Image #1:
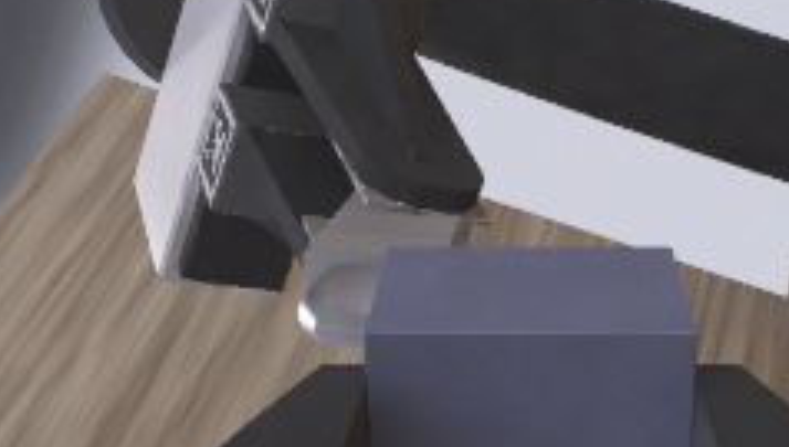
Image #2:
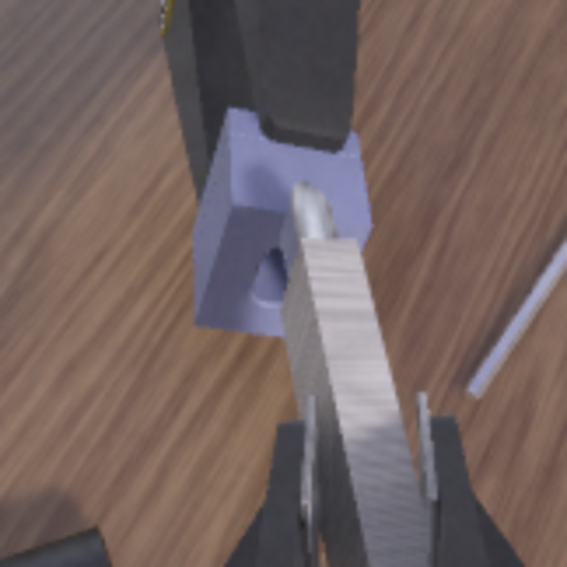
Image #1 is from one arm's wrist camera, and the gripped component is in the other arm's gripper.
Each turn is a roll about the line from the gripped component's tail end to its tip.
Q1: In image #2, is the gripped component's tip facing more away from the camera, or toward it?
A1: away
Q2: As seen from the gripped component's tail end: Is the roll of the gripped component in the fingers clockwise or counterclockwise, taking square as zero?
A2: clockwise
